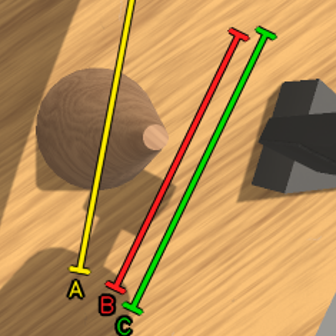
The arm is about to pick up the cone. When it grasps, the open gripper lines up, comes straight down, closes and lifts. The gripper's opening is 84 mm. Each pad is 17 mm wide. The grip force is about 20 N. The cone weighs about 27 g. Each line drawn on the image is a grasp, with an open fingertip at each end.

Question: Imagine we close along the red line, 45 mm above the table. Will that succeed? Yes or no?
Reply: No
